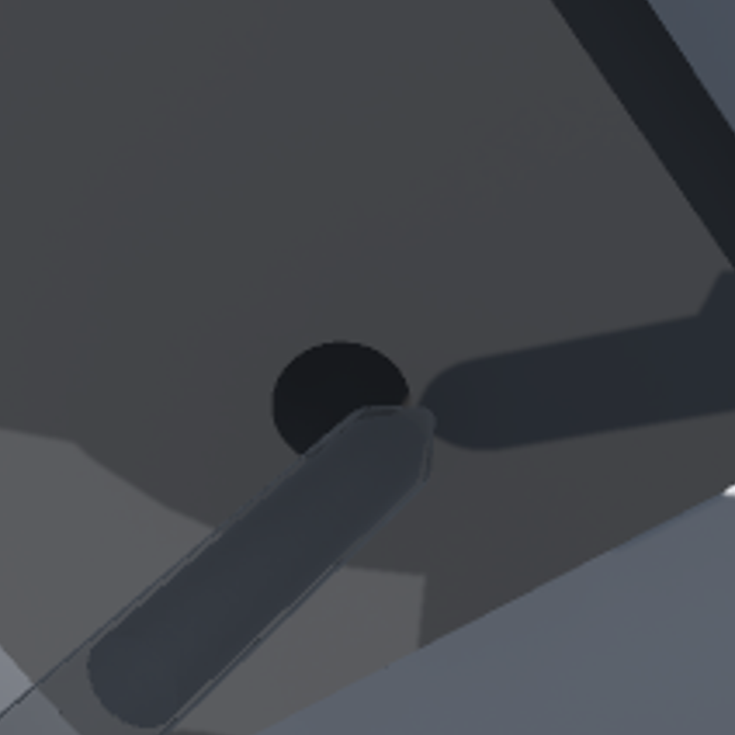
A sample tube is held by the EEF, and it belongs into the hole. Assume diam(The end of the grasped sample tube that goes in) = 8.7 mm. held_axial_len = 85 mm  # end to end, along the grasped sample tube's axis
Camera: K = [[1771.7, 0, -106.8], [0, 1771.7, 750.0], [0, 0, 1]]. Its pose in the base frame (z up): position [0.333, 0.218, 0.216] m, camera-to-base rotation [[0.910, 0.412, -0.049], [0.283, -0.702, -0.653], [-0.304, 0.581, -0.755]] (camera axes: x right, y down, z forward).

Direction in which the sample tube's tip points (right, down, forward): [0.61, -0.50, 0.61]
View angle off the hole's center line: 26 degrees
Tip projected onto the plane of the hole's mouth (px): [423, 415]

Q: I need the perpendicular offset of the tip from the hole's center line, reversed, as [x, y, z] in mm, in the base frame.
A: [-6.7, -2.2, 0.0]

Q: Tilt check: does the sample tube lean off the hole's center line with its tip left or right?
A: Right

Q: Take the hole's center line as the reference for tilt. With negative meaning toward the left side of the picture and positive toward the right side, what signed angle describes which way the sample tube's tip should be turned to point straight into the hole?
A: -20°

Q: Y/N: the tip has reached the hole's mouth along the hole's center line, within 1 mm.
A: Yes
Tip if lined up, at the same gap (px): [339, 408]

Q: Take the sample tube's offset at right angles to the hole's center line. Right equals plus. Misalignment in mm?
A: 7.0 mm

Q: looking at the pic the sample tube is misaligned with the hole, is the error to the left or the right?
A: to the right

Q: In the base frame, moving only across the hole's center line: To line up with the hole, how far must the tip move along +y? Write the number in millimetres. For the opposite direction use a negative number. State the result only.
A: -2.2
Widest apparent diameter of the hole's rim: 140 px
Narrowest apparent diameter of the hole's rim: 125 px
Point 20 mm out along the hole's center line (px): [311, 516]

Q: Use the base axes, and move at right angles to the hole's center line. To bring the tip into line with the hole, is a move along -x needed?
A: Yes

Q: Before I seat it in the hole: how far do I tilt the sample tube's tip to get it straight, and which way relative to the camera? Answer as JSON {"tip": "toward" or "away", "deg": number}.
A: {"tip": "away", "deg": 2}

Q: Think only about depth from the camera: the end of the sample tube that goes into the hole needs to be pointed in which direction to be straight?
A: Away from the camera
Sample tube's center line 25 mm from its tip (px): [283, 544]
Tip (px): [422, 418]
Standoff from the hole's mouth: 0.5 mm

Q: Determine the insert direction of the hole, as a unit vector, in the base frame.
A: [0.00, 0.00, -1.00]
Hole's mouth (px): [340, 406]
